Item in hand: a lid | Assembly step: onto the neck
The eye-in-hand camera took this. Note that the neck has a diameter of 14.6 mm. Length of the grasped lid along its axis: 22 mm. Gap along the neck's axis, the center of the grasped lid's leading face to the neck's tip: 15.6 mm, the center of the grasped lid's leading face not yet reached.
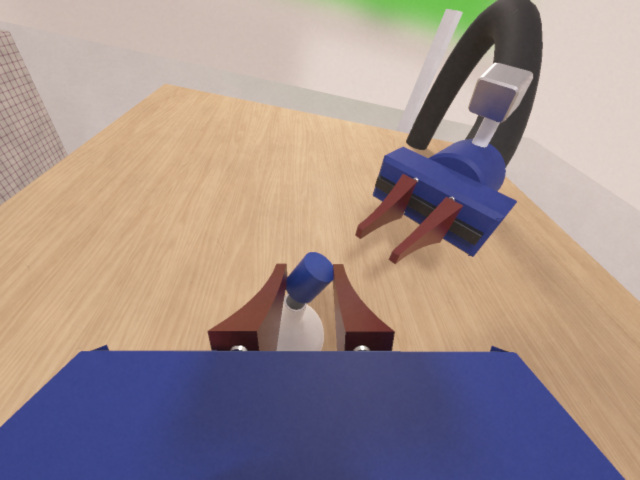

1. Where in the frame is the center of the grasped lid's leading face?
[299, 288]

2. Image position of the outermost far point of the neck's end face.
[298, 291]

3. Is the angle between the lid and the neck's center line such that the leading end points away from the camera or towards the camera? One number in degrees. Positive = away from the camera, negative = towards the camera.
-6

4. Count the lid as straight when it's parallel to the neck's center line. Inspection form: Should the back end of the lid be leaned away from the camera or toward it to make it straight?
The back end should be leaned 6° toward the camera.

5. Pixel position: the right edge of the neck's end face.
[307, 304]

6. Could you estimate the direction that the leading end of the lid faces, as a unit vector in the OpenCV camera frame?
[-0.54, 0.64, 0.54]

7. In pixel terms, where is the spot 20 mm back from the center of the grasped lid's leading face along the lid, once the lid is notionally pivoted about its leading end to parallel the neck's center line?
[305, 266]

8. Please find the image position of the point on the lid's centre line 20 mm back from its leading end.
[318, 268]

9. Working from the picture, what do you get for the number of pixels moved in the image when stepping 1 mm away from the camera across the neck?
1.4

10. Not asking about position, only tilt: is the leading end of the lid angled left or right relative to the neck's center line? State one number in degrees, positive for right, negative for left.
-20

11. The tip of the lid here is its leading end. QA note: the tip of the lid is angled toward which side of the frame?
Left

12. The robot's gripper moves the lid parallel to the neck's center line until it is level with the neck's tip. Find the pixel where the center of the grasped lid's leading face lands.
[295, 303]

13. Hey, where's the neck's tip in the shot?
[295, 301]

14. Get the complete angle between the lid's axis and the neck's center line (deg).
21 degrees
